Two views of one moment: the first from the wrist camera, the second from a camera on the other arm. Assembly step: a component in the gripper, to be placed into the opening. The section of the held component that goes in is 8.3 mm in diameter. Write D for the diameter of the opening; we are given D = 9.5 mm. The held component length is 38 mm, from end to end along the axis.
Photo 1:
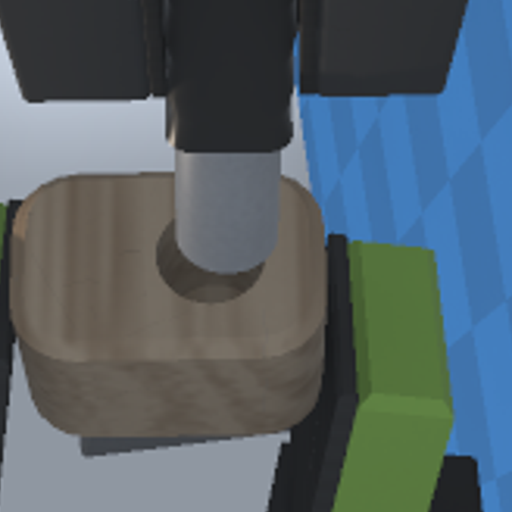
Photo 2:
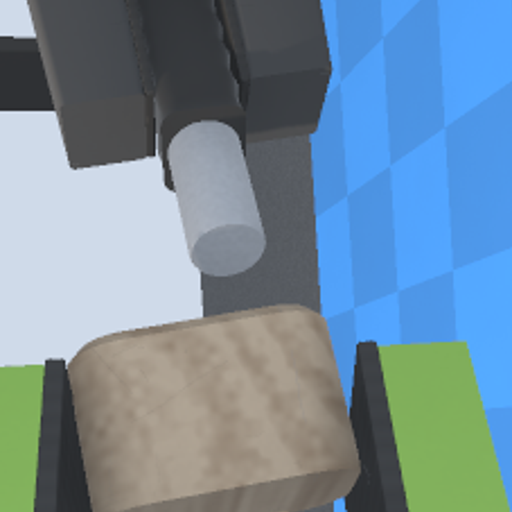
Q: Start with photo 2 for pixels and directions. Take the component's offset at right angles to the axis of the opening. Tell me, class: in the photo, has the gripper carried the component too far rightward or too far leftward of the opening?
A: It has carried it too far rightward.
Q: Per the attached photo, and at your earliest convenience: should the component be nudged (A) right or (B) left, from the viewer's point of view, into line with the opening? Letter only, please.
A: B
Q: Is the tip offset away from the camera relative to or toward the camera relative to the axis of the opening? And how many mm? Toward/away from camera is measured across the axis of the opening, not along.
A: Toward, 3 mm
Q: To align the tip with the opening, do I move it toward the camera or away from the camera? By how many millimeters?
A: Away, 3 mm
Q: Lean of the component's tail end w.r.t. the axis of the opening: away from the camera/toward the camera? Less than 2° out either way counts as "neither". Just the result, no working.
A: Away
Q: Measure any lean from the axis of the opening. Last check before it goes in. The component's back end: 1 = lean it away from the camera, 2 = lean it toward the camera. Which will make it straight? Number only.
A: 2
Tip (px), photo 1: (226, 238)
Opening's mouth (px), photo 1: (210, 254)
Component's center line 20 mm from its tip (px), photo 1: (229, 50)
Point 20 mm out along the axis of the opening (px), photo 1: (203, 133)
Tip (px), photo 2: (228, 250)
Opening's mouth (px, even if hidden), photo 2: (228, 341)
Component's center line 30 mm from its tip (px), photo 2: (183, 63)
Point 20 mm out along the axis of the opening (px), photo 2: (192, 175)
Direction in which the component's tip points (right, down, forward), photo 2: [0.18, 0.86, -0.48]
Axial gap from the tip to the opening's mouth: 9 mm
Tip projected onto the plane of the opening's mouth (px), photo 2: (245, 327)
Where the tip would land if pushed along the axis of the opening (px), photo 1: (228, 287)
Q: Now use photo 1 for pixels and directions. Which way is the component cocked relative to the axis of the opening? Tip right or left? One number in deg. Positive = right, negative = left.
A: -2.3
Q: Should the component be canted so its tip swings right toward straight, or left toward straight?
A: Right
